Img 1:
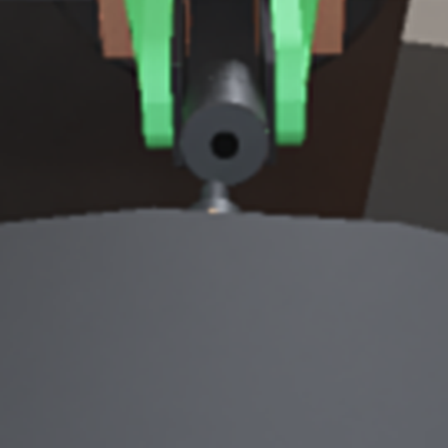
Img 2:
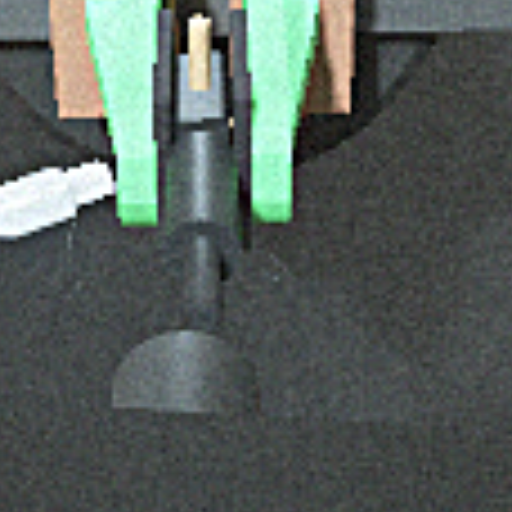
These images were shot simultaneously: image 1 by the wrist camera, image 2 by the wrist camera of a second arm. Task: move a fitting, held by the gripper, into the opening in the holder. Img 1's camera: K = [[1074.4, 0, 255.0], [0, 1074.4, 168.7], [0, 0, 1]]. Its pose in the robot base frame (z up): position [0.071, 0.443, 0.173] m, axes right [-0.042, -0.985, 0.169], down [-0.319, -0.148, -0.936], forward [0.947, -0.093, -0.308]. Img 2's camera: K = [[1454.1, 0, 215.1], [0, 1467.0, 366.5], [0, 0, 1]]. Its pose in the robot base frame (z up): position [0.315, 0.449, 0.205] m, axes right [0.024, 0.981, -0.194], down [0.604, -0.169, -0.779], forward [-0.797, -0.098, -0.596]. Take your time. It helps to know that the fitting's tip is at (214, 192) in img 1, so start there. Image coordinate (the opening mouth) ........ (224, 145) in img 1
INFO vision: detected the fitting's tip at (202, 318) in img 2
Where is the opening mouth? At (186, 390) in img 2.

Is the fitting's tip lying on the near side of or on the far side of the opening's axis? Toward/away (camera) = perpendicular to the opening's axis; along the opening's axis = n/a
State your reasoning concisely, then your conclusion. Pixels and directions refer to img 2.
Img 2: tip at (202, 318), opening at (186, 390)
Img 1: tip at (214, 192), opening at (224, 145)
Let g be the gap along the axis, d the offset away from img 2's camera, and s the offset to the right in img 2
s ≈ 1.5 mm
In img 2 it looks 6.8 mm out along the axis: 0.59 g - 0.81 d + 0.01 s = 6.8
In img 1 it looks 6.2 mm out along the axis: 0.33 g + 0.94 d + 0.02 s = 6.2
Solving: g = 13.8 mm, d = 1.7 mm
Final answer: far side
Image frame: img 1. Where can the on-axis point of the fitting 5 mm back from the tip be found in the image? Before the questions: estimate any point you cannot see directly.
(214, 207)
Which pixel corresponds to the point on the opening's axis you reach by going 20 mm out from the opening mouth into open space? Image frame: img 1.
(225, 197)
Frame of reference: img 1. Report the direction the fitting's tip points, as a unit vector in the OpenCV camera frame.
[-0.03, -0.35, 0.94]
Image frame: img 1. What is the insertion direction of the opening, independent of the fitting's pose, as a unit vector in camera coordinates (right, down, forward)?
[-0.03, -0.35, 0.94]
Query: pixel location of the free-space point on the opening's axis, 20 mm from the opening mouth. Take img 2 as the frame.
(186, 268)
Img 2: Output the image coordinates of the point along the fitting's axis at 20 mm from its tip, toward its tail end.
(201, 213)
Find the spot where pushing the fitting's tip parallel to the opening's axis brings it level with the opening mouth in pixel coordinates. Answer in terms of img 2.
(203, 406)
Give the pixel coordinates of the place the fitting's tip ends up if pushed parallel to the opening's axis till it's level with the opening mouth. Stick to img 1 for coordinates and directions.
(214, 157)
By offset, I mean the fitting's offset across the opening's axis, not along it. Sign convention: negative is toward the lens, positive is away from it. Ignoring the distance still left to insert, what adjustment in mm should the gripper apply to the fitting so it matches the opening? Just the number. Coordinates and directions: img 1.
-1.8
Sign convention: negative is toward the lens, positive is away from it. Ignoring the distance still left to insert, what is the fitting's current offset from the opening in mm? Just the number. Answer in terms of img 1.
1.8
